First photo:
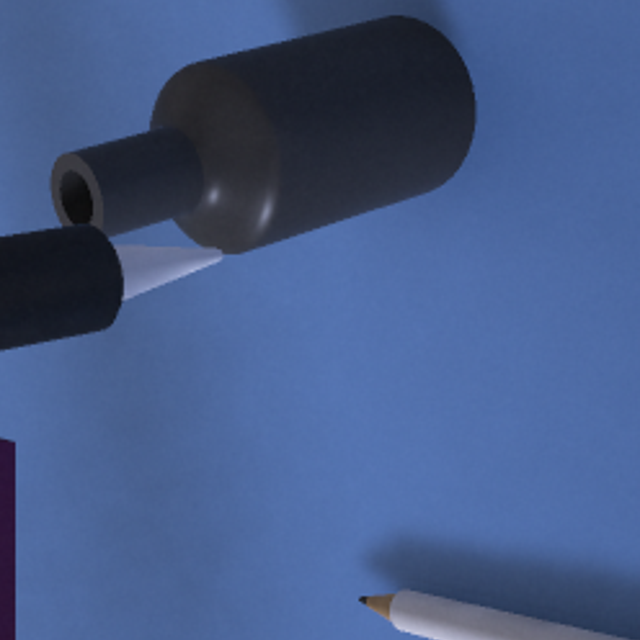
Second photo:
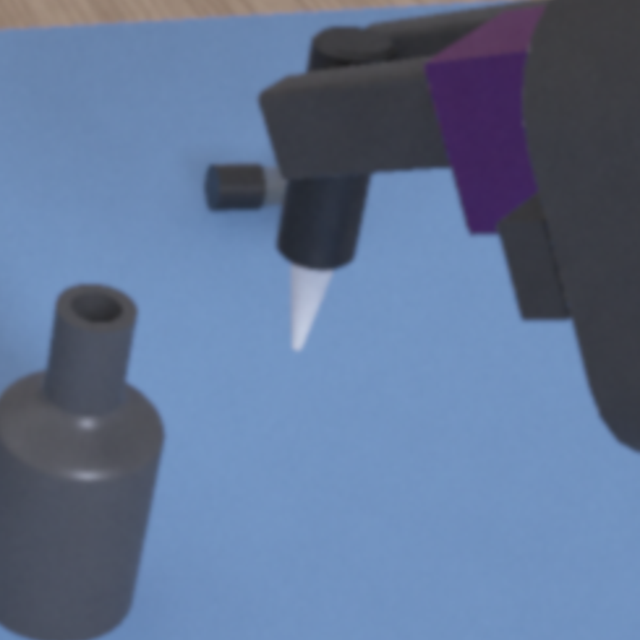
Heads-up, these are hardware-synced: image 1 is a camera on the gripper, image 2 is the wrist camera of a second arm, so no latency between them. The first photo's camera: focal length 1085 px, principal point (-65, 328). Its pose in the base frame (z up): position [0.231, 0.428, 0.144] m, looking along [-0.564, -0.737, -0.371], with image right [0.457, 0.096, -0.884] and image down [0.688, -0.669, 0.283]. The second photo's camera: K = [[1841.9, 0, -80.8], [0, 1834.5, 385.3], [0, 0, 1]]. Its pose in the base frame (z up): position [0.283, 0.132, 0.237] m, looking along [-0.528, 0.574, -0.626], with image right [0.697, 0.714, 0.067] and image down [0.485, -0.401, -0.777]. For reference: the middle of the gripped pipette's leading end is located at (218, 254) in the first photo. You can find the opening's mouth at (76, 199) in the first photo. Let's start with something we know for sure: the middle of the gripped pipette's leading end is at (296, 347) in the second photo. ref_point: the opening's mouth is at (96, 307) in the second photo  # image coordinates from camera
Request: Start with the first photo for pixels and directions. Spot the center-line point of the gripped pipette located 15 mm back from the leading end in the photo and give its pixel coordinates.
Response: (109, 274)
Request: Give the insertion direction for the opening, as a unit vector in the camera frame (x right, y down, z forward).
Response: [0.88, -0.28, 0.37]
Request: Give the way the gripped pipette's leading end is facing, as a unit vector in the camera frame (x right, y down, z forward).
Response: [0.91, -0.17, 0.37]
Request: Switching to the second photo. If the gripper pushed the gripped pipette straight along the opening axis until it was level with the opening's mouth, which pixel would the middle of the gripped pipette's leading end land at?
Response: (294, 354)
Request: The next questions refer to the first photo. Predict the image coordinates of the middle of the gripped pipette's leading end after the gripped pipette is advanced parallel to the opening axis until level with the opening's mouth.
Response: (228, 251)
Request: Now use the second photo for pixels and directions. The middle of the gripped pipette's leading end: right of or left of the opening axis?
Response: right
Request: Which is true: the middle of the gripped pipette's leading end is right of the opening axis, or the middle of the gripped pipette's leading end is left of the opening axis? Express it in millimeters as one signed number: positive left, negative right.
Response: -32.2
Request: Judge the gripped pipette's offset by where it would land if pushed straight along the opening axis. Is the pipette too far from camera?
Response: No
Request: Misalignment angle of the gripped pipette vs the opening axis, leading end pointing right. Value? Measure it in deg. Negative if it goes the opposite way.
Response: 2
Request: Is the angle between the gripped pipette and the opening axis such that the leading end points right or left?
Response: right
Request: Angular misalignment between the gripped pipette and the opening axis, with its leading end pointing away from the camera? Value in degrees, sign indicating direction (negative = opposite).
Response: -6
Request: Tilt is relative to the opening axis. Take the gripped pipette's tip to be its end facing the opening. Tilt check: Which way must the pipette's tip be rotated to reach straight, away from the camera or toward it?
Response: The tip must be rotated 6° away from the camera.
